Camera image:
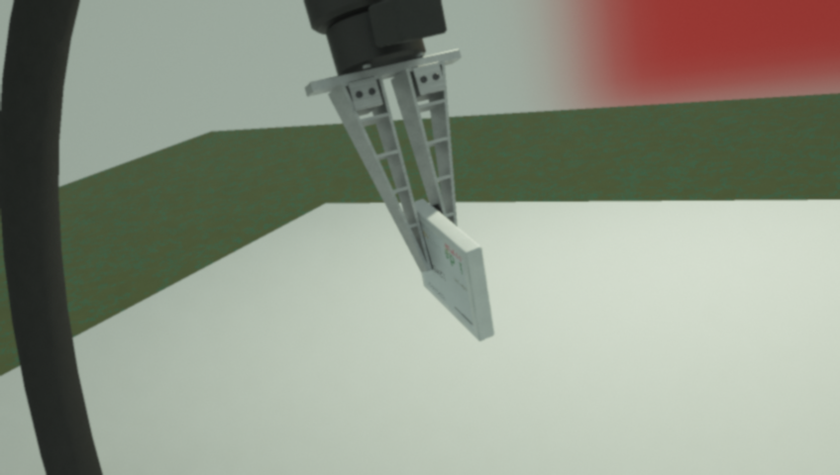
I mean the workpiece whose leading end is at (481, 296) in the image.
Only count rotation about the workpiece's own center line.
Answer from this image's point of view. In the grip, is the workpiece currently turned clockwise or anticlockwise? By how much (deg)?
Anticlockwise, 6 deg
